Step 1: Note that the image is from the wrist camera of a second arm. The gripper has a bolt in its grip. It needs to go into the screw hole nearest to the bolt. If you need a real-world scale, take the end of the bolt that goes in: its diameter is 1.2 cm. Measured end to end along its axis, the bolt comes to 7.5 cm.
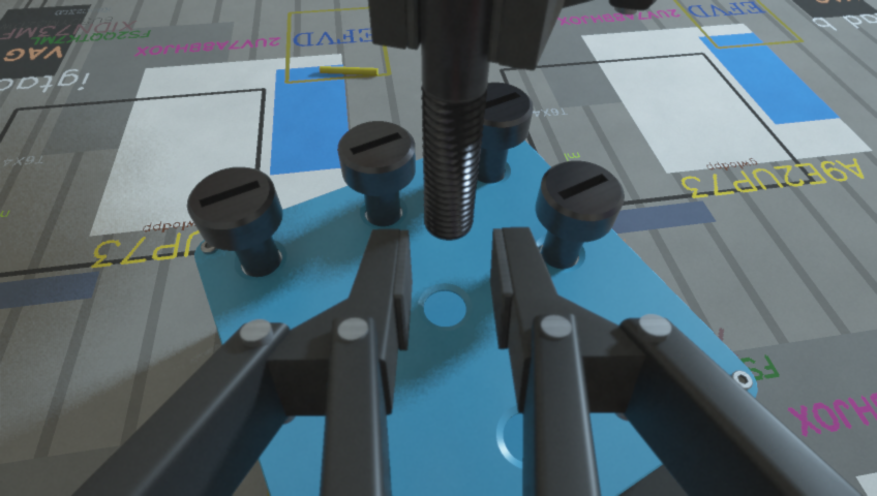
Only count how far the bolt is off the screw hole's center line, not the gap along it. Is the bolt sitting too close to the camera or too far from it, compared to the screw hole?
Too far

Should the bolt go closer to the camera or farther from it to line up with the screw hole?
Closer
